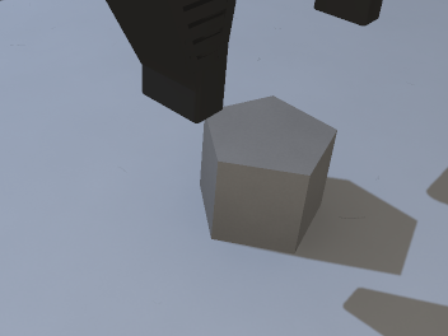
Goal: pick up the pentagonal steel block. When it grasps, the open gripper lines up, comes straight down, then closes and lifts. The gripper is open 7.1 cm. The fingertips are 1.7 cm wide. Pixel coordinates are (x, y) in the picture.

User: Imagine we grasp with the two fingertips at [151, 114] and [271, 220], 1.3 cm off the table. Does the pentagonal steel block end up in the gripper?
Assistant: No
